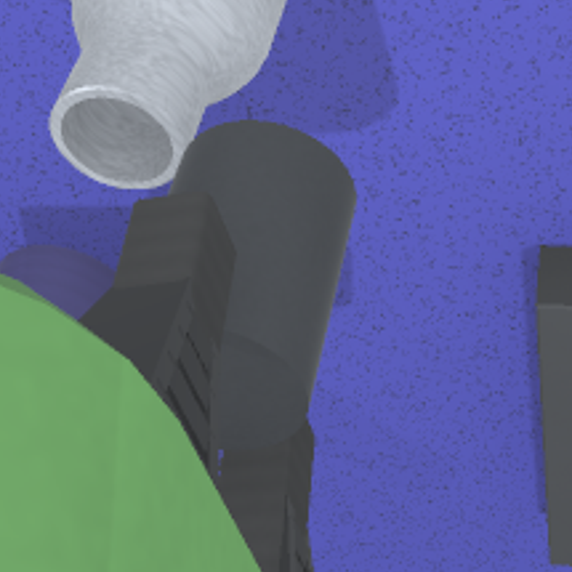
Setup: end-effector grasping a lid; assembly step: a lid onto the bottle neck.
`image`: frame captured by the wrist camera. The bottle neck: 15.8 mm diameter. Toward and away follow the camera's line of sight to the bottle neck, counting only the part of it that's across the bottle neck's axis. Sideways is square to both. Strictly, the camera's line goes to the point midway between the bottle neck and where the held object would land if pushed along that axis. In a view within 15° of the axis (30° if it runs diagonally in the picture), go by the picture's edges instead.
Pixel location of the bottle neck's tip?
x=116, y=141
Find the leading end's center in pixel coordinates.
x=268, y=186
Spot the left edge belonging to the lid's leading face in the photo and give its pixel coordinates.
x=182, y=154
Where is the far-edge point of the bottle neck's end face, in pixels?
x=103, y=185
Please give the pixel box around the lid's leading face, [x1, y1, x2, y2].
[180, 118, 356, 247]
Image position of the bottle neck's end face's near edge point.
x=131, y=93
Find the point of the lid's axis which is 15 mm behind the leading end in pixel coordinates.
x=236, y=291
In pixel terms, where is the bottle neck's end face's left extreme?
x=49, y=116
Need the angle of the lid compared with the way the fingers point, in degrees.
7°
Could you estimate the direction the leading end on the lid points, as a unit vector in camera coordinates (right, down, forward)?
[0.12, -0.70, 0.70]
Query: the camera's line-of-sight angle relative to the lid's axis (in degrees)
46°
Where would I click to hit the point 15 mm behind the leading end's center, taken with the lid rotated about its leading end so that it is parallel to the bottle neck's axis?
x=236, y=291
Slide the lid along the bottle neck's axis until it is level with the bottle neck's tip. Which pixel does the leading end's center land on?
x=281, y=143
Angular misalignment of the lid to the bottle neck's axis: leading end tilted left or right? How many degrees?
0°
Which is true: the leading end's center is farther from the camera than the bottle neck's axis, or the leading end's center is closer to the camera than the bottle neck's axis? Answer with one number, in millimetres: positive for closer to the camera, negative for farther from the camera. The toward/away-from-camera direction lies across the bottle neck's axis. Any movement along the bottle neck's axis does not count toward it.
9
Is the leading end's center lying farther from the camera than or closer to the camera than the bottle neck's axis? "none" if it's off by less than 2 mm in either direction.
closer
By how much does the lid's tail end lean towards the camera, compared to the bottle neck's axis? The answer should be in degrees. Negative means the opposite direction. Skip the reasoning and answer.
0
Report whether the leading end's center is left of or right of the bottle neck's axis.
right
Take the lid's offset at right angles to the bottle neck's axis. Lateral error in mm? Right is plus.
17 mm
